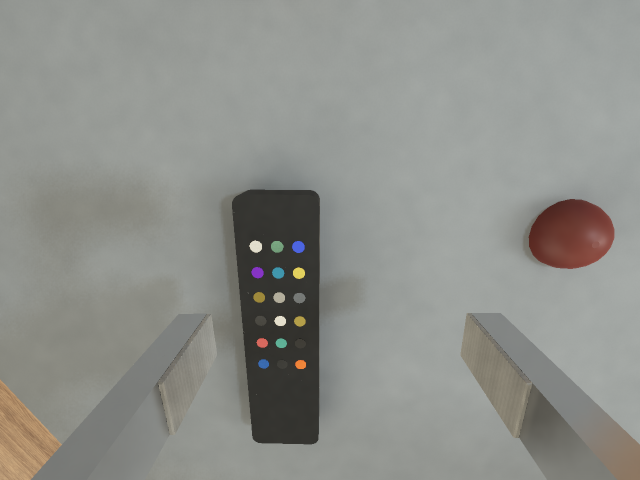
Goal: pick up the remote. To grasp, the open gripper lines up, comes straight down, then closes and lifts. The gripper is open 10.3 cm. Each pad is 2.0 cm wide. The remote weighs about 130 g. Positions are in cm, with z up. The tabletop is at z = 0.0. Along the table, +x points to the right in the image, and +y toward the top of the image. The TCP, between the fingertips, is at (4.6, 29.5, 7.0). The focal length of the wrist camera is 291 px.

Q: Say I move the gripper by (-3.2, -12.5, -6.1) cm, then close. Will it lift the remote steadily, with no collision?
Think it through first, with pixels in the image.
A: Open fingertips: (220, 428) and (358, 429)
Their height above the table: 0.9 cm
Way in: clear.
The fingers overlap it by 1.0 cm from their tips.
Width at the pads: 4.7 cm
Once gripped, the pads press on it head-on.
Weight: about 130 g
Center of mass: (283, 328), 8.4 cm horizontally from the middle of where it's gripped
The pads can hold that.
Answer: Yes.
